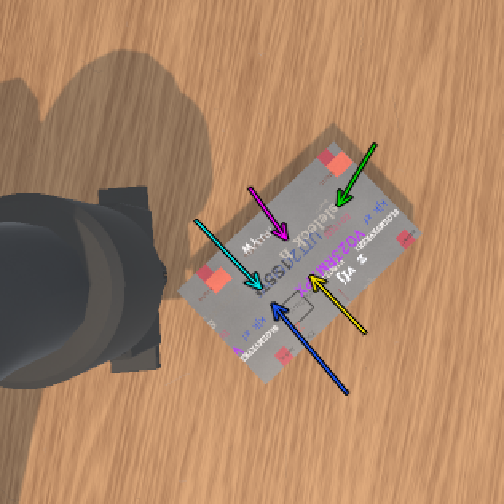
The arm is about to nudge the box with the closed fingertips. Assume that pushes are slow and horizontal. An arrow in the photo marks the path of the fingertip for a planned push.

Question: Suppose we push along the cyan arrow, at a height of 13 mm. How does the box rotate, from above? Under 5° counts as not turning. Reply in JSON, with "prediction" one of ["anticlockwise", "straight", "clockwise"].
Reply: {"prediction": "anticlockwise"}
